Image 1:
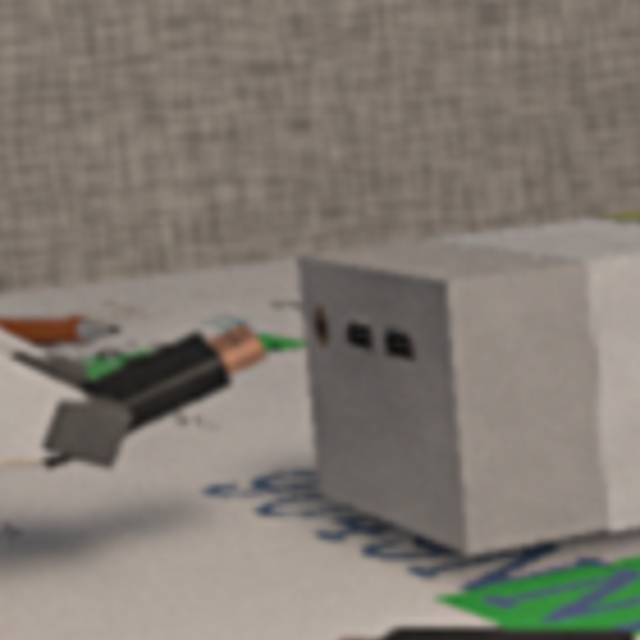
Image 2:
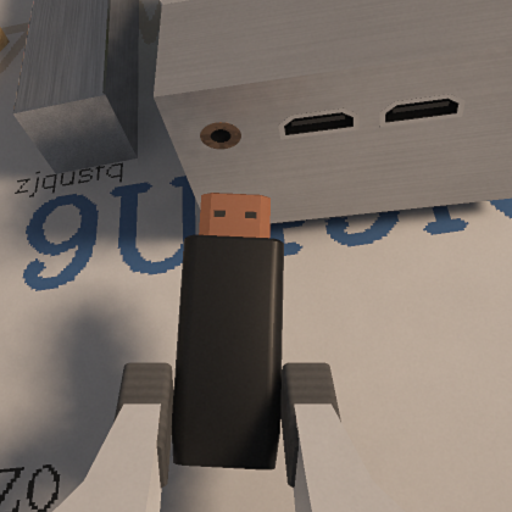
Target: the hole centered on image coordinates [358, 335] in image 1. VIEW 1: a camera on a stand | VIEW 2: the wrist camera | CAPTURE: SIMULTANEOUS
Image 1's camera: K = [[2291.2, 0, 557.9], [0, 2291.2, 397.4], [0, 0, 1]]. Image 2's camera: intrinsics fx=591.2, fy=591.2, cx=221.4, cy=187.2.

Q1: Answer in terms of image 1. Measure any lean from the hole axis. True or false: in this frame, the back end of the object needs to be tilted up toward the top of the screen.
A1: True

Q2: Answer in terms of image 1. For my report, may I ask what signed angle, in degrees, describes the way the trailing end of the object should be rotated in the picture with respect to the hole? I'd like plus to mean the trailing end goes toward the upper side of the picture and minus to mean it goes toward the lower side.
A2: +17°

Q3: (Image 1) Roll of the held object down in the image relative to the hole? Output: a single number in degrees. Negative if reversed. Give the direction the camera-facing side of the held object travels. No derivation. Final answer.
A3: 11

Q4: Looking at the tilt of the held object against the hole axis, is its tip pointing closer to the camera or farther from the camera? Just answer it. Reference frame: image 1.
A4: closer

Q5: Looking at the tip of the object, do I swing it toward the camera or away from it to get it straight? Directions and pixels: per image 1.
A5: Away

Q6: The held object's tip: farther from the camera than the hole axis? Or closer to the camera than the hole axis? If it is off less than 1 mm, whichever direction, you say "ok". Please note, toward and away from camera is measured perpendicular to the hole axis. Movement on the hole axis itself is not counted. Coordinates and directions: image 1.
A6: farther

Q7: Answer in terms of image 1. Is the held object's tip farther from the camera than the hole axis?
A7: yes
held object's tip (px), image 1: (254, 339)
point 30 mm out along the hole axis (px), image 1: (219, 354)
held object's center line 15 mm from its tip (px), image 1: (189, 369)
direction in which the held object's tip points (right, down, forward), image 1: [0.86, -0.43, 0.26]
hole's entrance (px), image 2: (318, 123)
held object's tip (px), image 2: (236, 196)
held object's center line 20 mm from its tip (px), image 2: (231, 296)
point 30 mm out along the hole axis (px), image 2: (334, 246)
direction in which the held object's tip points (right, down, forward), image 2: [0.05, -0.96, 0.27]
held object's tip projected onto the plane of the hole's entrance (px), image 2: (234, 135)
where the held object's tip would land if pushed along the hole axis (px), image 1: (326, 329)
